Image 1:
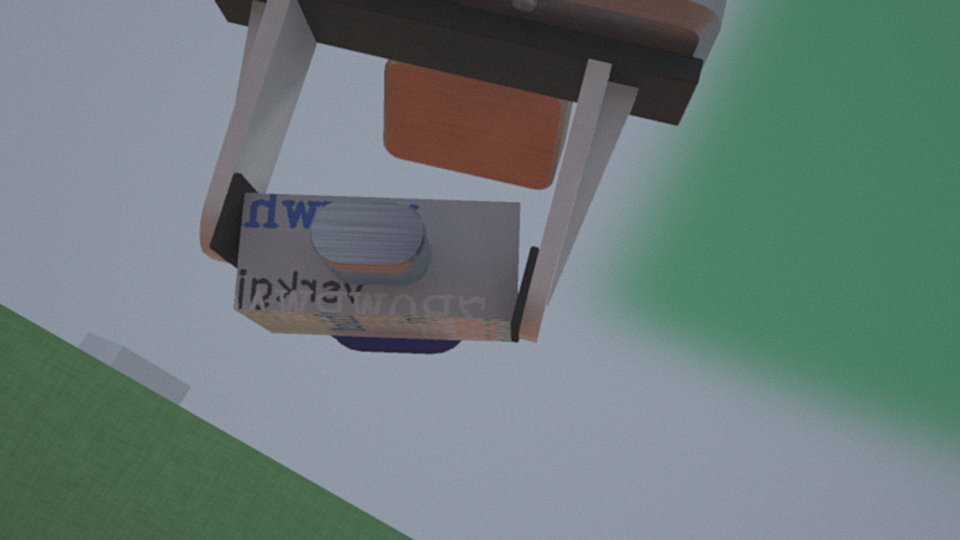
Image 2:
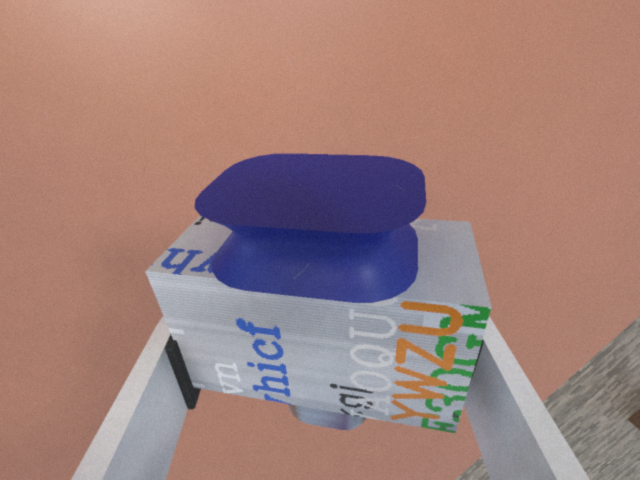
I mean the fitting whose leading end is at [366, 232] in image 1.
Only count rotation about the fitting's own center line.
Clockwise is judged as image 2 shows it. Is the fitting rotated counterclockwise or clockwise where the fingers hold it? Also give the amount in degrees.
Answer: Clockwise, 13°
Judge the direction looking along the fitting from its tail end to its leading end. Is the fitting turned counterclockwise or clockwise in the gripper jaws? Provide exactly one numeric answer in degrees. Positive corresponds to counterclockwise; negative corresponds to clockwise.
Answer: -13
